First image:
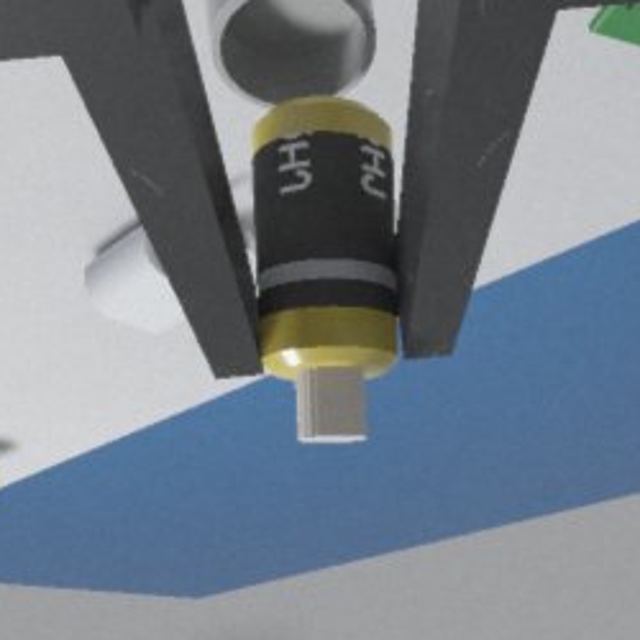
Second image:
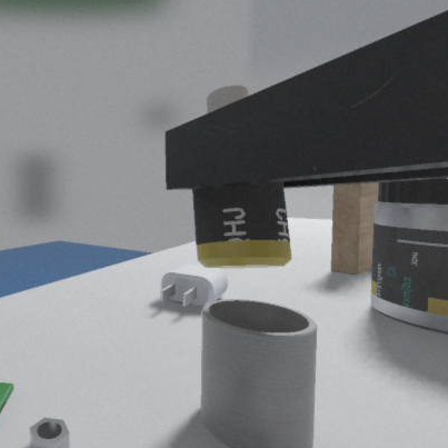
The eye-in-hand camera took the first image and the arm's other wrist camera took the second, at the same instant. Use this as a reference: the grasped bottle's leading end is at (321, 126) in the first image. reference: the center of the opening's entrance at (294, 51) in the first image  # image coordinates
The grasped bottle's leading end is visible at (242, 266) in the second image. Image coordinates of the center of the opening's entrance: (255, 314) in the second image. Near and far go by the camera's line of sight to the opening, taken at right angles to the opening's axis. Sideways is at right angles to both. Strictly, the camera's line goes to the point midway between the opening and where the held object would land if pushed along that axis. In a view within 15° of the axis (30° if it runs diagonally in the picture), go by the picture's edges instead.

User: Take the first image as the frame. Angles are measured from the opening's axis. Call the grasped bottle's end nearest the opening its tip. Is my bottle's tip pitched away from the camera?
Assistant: No.
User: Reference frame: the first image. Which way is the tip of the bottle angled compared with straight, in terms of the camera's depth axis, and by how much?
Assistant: Toward the camera, 14°
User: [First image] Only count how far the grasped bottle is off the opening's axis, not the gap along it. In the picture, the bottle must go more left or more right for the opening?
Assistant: More left
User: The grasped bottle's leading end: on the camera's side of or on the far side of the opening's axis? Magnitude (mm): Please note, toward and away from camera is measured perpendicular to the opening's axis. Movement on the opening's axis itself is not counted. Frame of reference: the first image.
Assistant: 2 mm to the far side
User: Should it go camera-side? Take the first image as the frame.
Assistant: Yes.
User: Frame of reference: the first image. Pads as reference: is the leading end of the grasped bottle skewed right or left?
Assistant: Right
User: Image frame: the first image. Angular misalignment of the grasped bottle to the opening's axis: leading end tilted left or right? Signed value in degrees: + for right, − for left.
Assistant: 5
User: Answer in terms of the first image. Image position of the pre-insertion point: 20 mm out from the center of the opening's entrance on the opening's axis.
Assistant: (305, 152)
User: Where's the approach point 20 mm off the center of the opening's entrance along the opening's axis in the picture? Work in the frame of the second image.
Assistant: (257, 246)
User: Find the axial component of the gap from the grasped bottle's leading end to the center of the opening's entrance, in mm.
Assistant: 14
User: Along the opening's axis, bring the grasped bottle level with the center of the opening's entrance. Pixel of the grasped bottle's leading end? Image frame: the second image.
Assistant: (242, 313)
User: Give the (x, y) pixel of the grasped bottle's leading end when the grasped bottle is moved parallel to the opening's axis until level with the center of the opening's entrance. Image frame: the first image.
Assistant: (313, 57)
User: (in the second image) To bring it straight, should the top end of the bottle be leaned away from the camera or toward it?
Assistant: Lean it 14 degrees toward the camera.
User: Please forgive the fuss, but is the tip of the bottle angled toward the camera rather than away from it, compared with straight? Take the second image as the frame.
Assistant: Yes
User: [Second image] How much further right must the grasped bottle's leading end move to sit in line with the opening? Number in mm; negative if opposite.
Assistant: 4
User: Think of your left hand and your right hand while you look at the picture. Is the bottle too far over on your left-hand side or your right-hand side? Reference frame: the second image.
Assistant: It's too far over on the left-hand side.
